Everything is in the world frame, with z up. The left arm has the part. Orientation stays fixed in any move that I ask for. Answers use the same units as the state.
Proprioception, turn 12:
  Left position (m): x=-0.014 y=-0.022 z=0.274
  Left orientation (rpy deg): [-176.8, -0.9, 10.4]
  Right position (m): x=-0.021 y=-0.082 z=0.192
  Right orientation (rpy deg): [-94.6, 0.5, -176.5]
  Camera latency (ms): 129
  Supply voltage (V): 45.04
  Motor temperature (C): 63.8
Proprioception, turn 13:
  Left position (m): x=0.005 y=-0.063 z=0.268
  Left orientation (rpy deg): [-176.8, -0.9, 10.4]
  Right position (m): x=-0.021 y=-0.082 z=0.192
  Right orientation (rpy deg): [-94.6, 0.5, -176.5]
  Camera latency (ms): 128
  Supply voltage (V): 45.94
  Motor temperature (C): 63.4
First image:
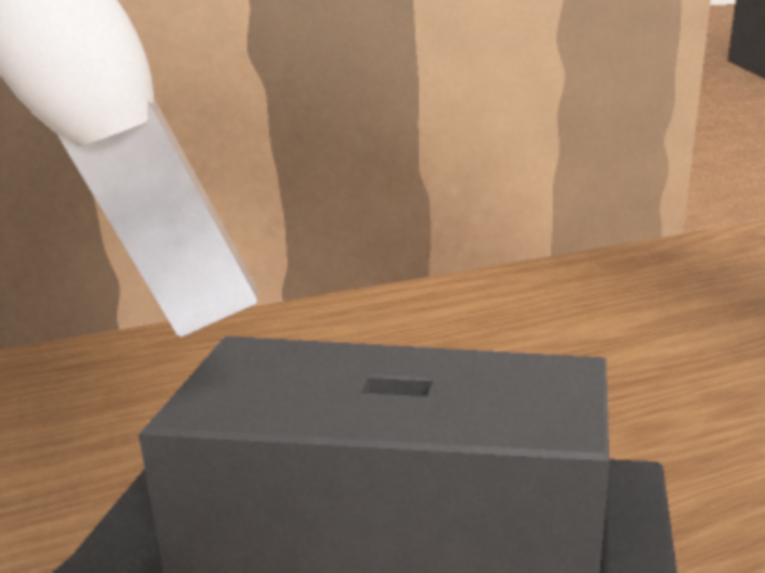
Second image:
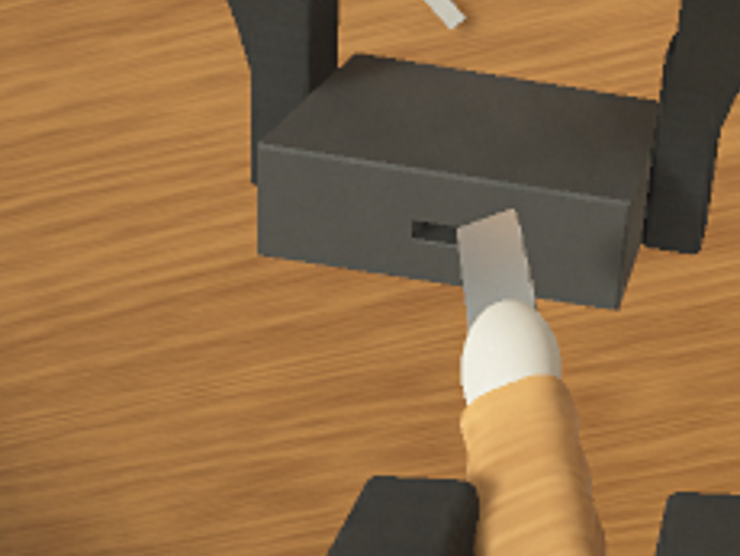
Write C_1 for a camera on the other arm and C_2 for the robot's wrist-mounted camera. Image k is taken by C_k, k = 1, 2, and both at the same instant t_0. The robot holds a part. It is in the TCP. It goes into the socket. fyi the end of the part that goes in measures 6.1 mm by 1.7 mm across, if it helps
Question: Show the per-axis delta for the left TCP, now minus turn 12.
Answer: x=0.019 y=-0.041 z=-0.006
